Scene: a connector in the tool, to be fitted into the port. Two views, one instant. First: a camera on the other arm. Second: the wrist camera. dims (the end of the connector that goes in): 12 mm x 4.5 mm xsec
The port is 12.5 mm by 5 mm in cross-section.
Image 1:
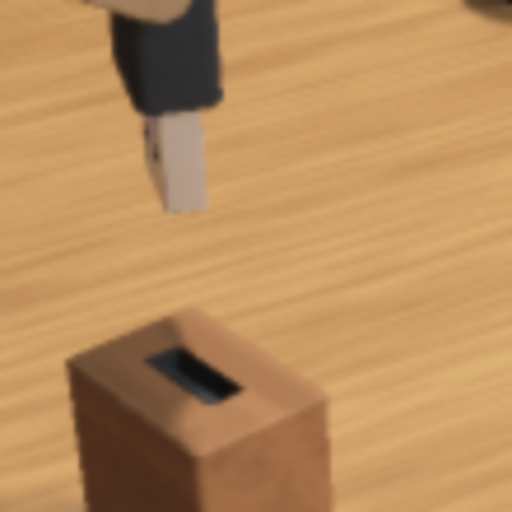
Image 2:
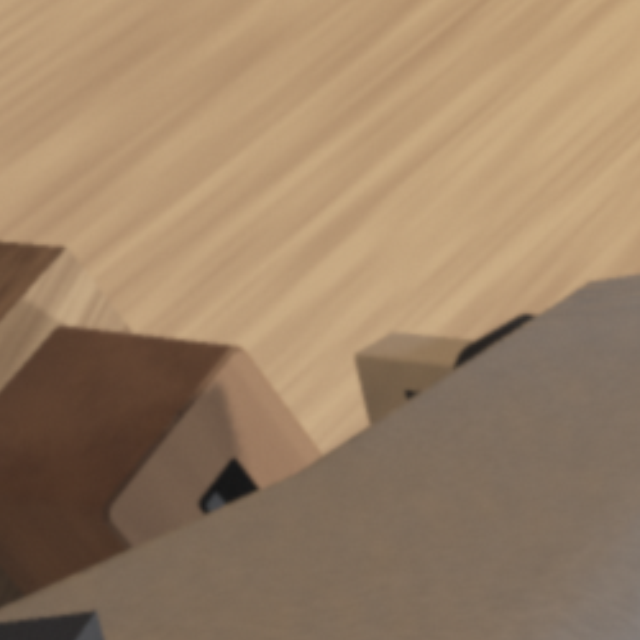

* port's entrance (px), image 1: (194, 375)
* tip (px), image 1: (176, 188)
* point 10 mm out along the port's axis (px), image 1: (186, 294)
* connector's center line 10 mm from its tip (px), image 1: (168, 101)
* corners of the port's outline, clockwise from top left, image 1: (142, 360), (179, 344), (247, 390), (209, 407)
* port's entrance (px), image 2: (255, 531)
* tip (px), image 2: (389, 417)
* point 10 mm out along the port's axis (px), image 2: (342, 548)
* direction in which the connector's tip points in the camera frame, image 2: [-0.79, 0.01, 0.61]
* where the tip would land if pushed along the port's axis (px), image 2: (239, 396)
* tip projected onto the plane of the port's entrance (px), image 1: (189, 323)
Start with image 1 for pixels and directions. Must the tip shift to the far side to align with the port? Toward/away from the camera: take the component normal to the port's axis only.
no
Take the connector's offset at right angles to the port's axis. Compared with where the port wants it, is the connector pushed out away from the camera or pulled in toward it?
Pushed out
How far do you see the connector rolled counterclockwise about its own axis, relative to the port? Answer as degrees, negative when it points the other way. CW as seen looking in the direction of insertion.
-24
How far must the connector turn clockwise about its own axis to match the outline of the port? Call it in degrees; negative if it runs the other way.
-24
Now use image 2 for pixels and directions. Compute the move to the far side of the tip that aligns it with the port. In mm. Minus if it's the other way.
4.4
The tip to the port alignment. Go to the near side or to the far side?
far side
